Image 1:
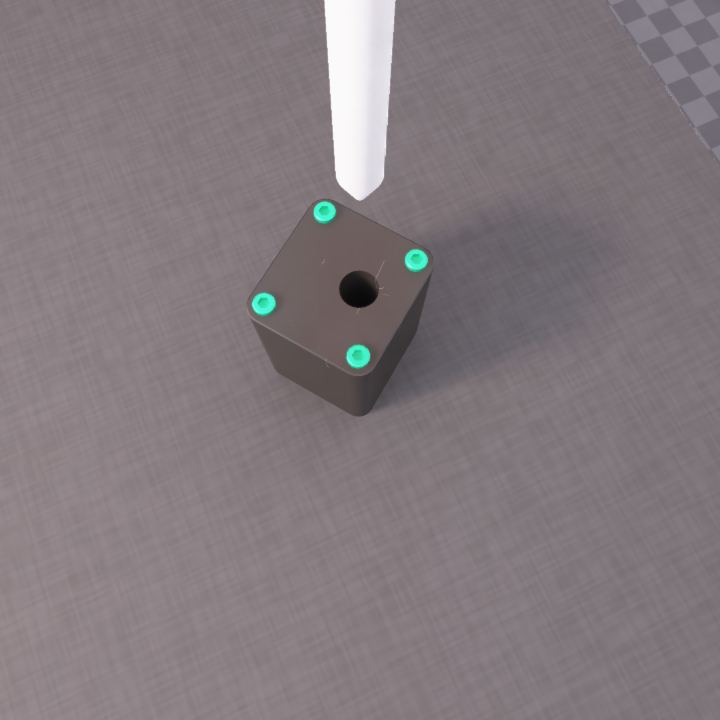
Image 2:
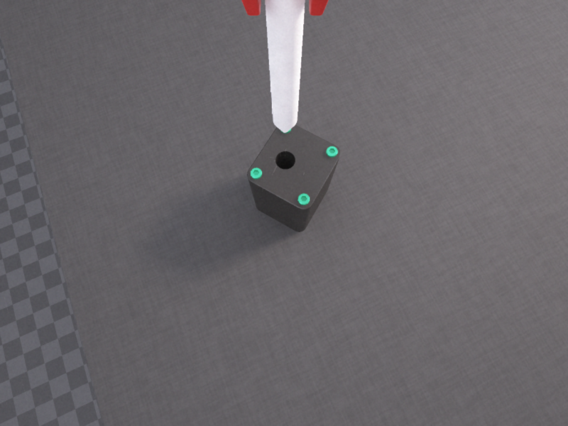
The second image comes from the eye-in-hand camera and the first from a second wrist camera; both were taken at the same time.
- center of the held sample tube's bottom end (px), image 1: [359, 195]
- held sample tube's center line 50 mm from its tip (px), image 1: [359, 29]
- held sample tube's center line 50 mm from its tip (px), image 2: [284, 47]
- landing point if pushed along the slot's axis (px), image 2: [284, 168]
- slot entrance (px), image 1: [359, 289]
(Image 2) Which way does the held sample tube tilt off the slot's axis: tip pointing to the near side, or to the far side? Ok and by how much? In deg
0°
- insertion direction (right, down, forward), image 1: [0.00, 0.28, 0.96]
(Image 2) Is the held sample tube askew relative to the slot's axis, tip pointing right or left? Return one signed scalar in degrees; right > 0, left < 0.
0
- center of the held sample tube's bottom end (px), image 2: [284, 130]
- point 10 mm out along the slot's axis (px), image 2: [285, 152]
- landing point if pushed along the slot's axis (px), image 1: [359, 272]
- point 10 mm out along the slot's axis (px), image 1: [359, 275]
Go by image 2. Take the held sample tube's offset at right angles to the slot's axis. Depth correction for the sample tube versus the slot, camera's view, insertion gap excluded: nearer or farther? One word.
farther
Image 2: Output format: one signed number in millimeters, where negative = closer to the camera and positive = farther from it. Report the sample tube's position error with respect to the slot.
-5.4
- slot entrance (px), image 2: [285, 160]
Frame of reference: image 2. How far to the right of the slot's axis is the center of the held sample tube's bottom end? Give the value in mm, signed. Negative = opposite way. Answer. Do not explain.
-0.3
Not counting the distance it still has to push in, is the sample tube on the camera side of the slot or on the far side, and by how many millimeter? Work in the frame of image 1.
On the far side, 5.4 mm.
